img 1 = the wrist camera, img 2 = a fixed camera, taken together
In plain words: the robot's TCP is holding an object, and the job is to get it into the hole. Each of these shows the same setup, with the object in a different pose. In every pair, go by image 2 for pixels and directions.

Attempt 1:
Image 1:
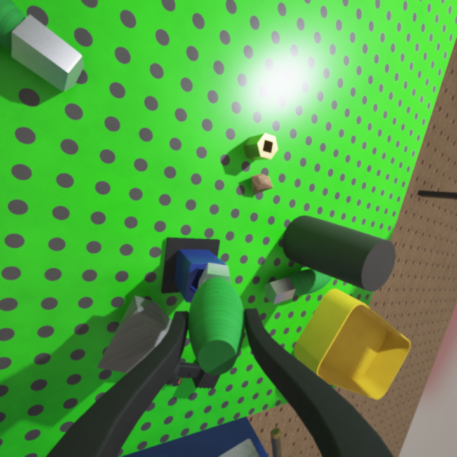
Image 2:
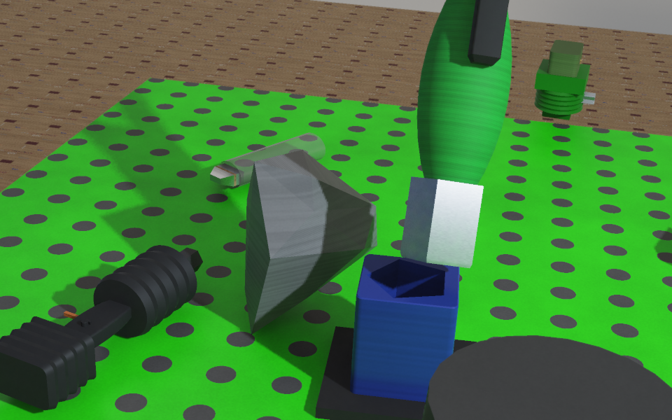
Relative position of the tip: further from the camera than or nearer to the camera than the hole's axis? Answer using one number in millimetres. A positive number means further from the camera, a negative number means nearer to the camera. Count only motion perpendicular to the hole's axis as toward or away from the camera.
-3.1
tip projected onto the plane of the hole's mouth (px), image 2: (436, 286)

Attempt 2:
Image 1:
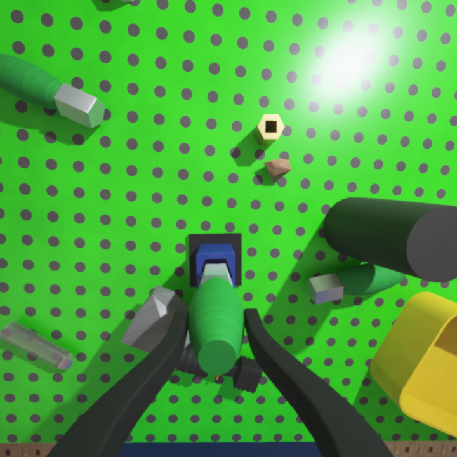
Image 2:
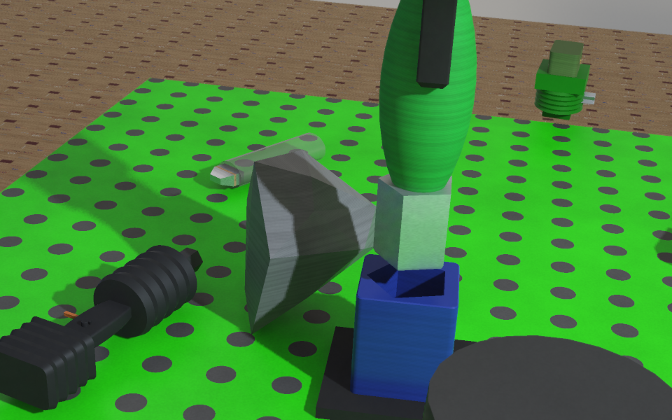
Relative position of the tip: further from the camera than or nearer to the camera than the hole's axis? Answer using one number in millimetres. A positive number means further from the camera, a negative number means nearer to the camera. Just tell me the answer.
0.0
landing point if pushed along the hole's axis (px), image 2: (409, 279)

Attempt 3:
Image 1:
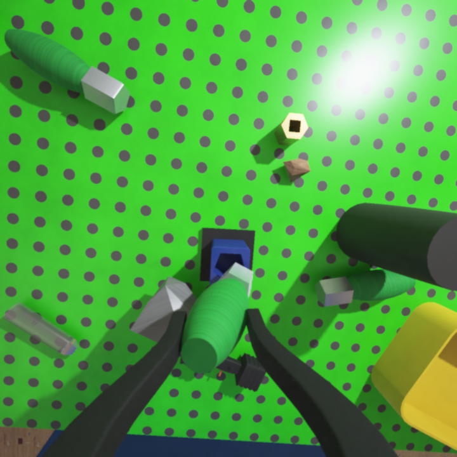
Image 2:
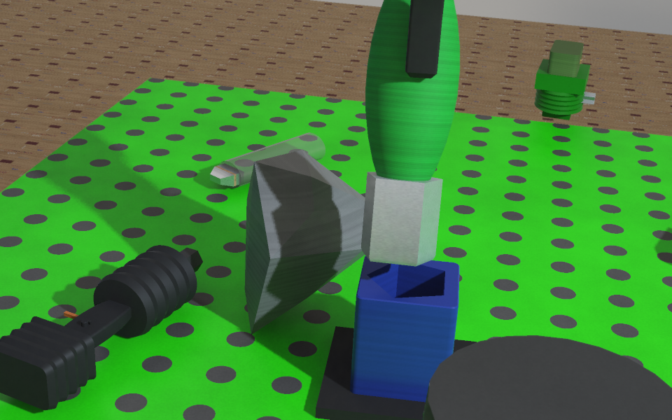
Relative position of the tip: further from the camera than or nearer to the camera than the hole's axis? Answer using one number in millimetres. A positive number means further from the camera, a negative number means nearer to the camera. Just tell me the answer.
-6.3
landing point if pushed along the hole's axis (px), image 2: (393, 287)

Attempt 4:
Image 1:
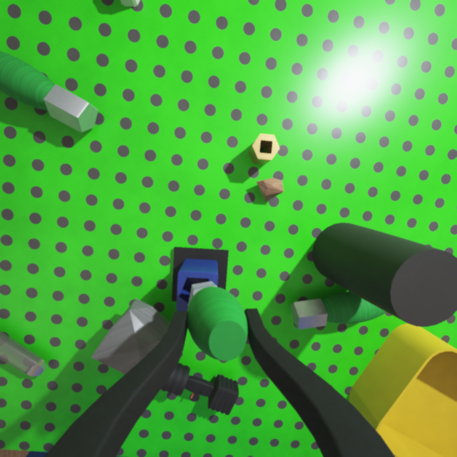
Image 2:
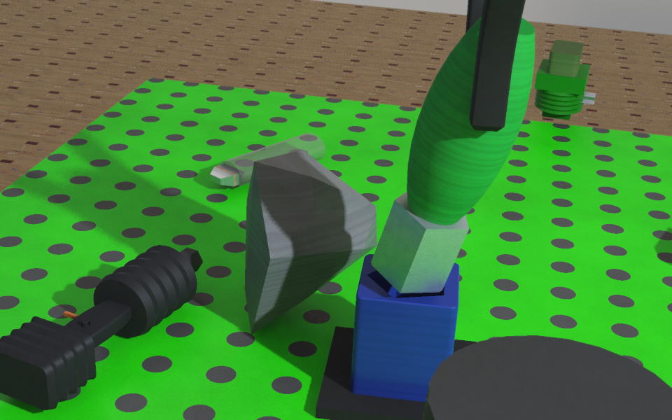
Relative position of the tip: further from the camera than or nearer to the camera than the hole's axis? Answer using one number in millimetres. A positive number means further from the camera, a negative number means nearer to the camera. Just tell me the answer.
-5.3
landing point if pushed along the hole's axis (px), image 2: (406, 286)
